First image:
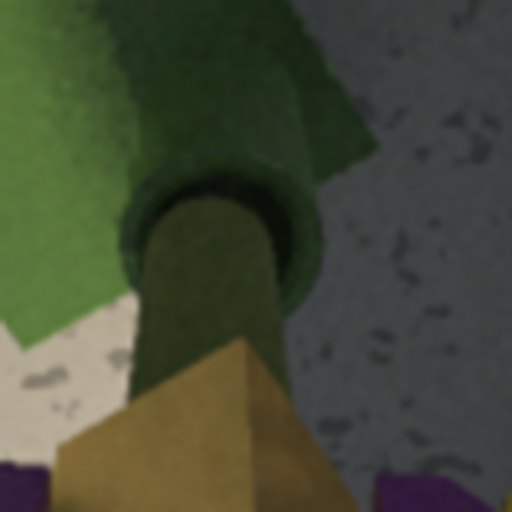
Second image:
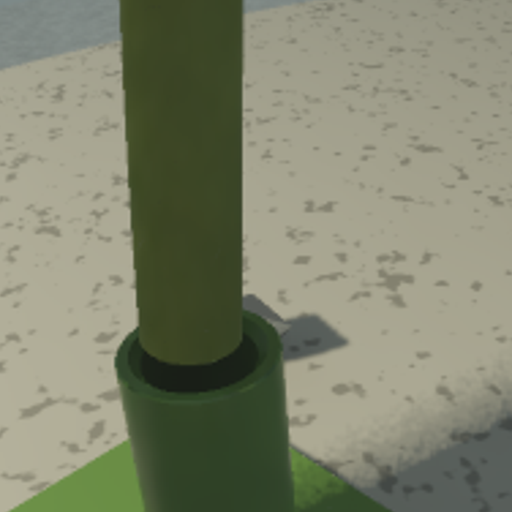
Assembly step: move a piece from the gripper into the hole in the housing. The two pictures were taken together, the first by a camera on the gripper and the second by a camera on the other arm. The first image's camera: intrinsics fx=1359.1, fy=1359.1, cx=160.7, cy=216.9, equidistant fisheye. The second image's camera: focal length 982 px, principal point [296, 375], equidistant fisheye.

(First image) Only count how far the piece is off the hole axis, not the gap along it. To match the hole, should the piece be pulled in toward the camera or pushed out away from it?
Pulled in
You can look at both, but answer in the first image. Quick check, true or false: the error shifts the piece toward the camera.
False
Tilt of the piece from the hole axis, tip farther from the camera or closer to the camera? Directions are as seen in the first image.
farther
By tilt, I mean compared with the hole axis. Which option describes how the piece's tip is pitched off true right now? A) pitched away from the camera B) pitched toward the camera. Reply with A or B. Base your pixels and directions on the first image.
A
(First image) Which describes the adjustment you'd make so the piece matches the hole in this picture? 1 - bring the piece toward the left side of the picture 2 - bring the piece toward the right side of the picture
2
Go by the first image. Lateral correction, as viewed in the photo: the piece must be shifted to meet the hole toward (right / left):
Right
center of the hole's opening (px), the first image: [221, 248]
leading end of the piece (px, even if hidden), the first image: [209, 255]
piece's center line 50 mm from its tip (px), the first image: [209, 426]
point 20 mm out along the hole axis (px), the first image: [221, 316]
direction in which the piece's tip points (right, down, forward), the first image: [0.03, -0.29, 0.96]
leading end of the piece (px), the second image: [191, 341]
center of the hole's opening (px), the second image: [197, 349]
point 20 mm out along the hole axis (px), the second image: [183, 237]
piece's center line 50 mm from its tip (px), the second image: [181, 30]
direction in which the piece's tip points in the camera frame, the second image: [-0.03, 0.81, 0.59]
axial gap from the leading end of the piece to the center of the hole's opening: 0.7 mm
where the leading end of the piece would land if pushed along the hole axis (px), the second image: [191, 345]
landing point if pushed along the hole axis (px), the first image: [209, 253]
